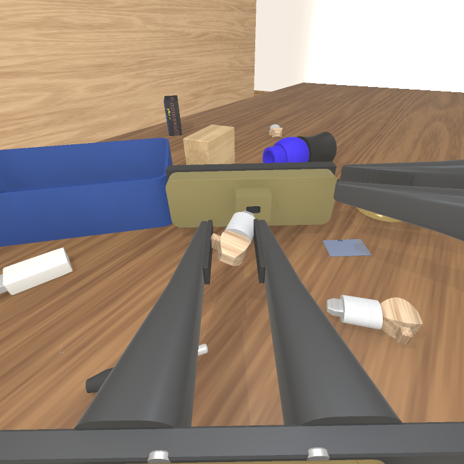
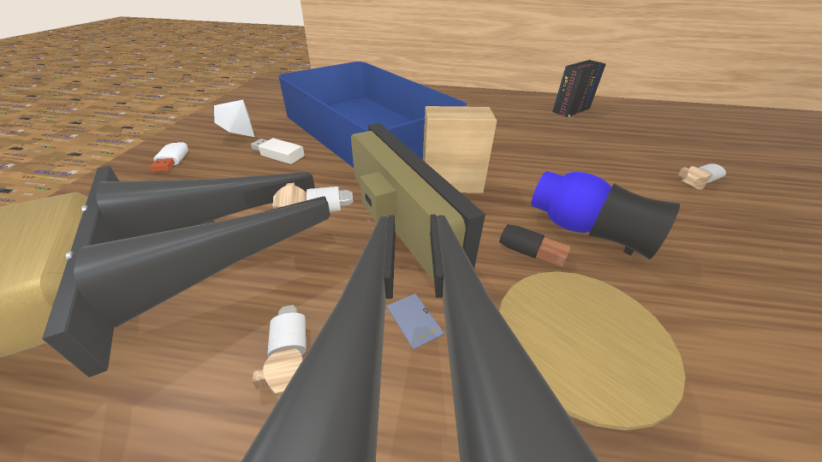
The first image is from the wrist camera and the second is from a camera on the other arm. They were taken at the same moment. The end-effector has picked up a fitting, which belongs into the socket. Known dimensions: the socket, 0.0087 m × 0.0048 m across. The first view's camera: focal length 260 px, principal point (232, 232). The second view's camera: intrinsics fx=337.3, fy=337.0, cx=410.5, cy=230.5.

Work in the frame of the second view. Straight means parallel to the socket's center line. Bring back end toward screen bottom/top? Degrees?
Toward screen bottom, 10°
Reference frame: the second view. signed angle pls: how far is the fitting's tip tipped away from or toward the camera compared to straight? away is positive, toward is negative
-15°
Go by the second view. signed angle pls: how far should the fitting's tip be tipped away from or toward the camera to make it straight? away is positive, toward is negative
+15°
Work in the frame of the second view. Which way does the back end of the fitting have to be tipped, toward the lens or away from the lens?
Toward the lens
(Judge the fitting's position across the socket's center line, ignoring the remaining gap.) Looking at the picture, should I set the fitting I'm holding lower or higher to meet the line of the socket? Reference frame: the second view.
lower
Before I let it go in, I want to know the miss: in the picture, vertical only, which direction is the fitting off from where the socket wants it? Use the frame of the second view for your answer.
Up
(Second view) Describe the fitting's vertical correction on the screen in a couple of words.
Move it down
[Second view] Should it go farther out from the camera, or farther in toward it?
Farther in toward the camera, 1.7 mm.
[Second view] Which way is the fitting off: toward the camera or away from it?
Away from the camera, 1.7 mm.
